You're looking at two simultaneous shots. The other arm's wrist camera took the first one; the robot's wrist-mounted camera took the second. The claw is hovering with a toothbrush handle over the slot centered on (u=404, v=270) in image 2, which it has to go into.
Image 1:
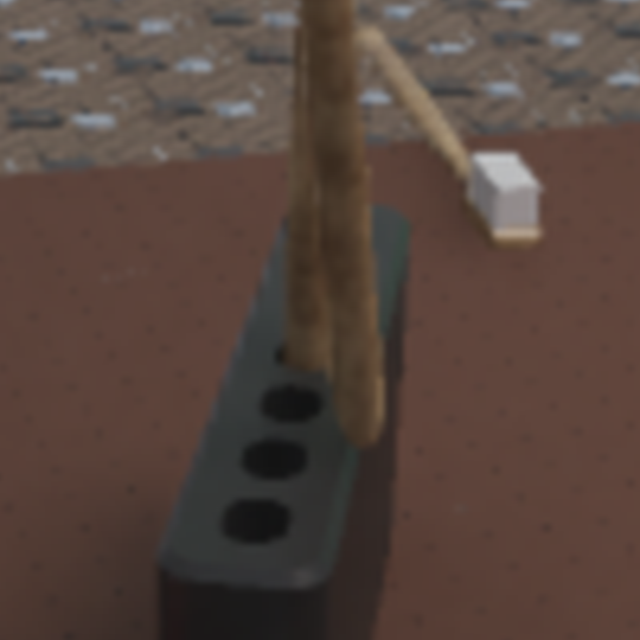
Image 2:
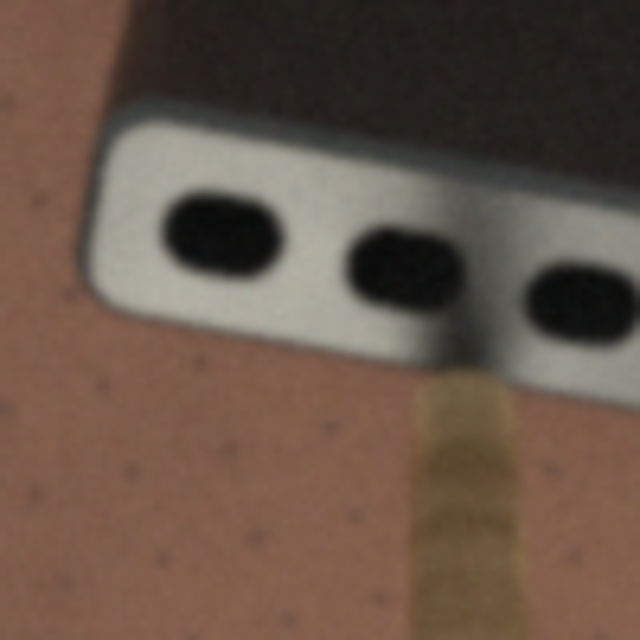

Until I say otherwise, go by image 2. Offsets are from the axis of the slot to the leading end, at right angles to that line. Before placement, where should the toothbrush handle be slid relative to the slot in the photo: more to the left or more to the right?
It should be slid more to the left.
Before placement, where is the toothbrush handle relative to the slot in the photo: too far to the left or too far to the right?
It's too far to the right.
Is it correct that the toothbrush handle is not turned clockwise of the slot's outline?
Yes
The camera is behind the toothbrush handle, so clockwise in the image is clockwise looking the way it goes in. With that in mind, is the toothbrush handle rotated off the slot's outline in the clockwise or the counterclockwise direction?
It's rotated off in the counterclockwise direction.
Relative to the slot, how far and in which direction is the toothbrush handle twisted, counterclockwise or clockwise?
It's twisted 13° counterclockwise.
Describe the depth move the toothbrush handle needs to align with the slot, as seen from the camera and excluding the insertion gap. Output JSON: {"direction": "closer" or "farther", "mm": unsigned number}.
{"direction": "closer", "mm": 10.4}
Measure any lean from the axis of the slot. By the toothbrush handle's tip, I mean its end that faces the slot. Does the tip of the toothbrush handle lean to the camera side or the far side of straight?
It leans to the far side, by 7°.
